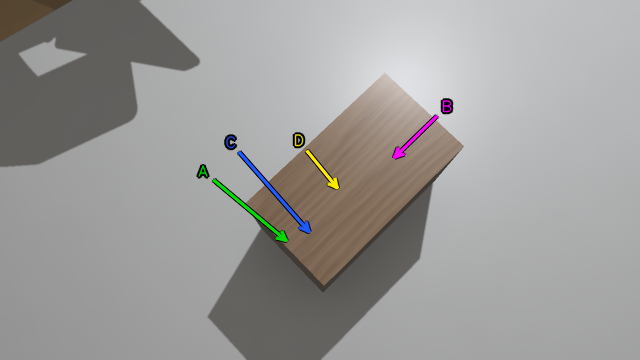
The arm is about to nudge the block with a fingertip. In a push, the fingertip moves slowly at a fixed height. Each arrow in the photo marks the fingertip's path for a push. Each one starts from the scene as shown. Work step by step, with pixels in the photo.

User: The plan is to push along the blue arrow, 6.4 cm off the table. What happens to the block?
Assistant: Center of mass: [351, 191]
Path: [239, 152] to [308, 231]
Looking along the push, its line passes 3.9 cm right of the center of mass.
Pushing on the right turns it counterclockwise.
Answer: It slides, and turns counterclockwise by about 25° (seen from above).

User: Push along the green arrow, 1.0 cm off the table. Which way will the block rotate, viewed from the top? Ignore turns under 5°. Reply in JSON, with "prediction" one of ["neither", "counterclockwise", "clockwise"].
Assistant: Center of mass: [351, 191]
Path: [214, 180] to [285, 240]
Looking along the push, its line passes 4.8 cm right of the center of mass.
Pushing on the right turns it counterclockwise.
Answer: {"prediction": "counterclockwise"}
